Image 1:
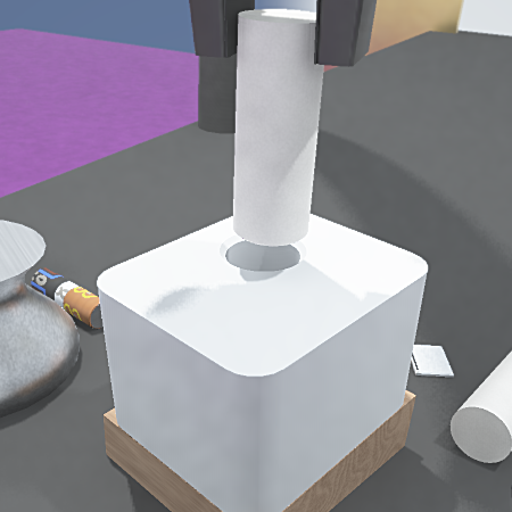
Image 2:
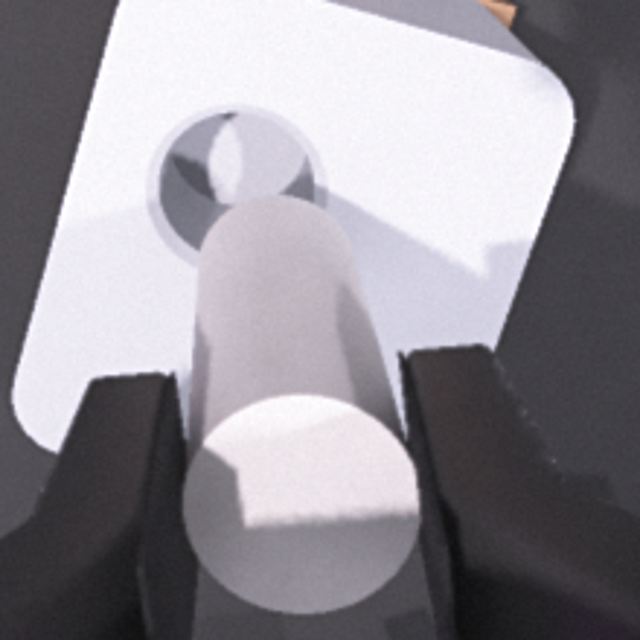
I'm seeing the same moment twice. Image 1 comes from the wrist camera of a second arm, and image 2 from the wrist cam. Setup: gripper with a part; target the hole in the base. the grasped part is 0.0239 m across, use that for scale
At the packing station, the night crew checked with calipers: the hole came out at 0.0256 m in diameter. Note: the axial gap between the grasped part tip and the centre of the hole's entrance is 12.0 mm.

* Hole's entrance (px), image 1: x=263, y=250
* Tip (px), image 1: x=270, y=230
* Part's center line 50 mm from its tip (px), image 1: x=280, y=65
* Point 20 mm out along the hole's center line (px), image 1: x=264, y=194
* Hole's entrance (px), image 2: x=236, y=191
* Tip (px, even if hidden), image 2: x=276, y=267
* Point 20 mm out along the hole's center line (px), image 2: x=234, y=239
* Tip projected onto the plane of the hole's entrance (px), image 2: x=274, y=237
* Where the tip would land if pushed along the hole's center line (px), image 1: x=269, y=264
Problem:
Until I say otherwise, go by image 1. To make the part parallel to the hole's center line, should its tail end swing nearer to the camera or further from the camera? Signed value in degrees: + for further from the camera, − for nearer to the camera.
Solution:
-1
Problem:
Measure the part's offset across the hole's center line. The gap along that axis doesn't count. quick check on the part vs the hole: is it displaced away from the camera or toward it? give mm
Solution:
toward the camera, 9.7 mm
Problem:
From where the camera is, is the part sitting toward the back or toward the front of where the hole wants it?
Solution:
front
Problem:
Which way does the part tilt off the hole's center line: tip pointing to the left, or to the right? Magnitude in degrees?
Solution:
Left, 2°
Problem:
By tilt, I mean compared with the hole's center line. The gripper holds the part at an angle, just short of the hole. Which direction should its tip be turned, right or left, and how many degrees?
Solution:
Right, 2 degrees
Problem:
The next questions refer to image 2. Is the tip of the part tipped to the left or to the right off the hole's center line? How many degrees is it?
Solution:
Left, 1°
